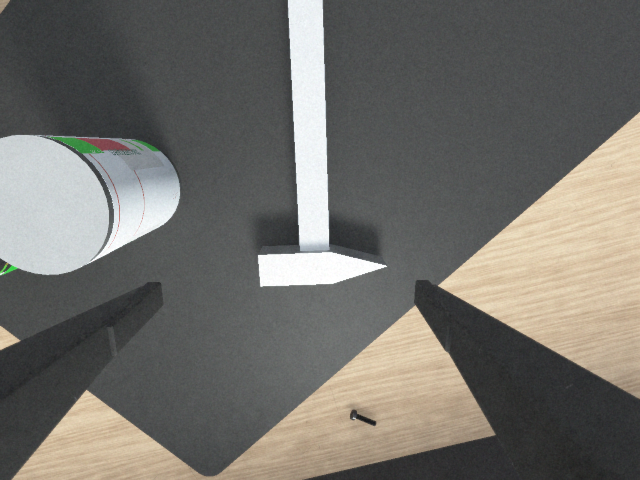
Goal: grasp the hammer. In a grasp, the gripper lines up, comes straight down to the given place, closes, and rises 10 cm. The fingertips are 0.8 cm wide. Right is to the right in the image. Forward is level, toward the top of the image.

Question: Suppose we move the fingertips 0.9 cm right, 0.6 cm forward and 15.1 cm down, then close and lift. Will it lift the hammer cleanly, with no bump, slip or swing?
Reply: Yes

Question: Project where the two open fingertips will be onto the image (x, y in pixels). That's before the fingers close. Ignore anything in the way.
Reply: (248, 213) and (376, 213)

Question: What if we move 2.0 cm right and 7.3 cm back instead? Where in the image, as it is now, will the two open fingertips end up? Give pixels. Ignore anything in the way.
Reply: (223, 442) and (446, 439)

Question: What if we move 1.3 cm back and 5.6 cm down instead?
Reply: (204, 276) and (386, 274)

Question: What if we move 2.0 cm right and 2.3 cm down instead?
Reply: (224, 274) and (442, 272)

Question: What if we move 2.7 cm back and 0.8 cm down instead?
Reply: (176, 344) and (406, 342)
